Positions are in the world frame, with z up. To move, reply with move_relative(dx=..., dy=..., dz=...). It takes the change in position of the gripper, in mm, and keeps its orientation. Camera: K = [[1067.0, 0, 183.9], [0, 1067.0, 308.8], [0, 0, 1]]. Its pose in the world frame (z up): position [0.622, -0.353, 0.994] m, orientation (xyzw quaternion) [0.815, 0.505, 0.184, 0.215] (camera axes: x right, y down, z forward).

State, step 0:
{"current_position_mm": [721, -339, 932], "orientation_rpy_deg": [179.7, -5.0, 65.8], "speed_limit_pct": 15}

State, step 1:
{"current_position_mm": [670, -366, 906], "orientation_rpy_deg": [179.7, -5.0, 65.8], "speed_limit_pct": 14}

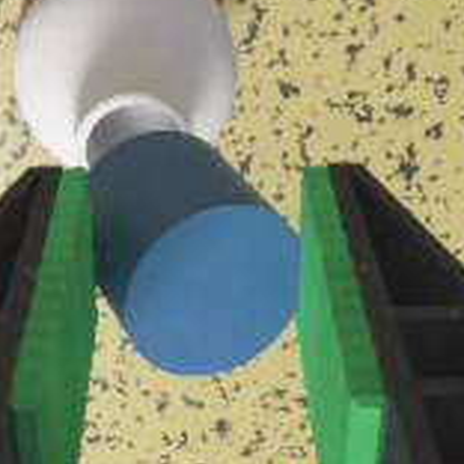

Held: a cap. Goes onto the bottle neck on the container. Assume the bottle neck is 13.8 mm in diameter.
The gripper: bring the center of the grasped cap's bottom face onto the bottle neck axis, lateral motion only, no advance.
move_relative(dx=-1, dy=-1, dz=0)

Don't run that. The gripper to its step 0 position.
move_relative(dx=51, dy=27, dz=26)

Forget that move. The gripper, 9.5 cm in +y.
move_relative(dx=0, dy=95, dz=0)
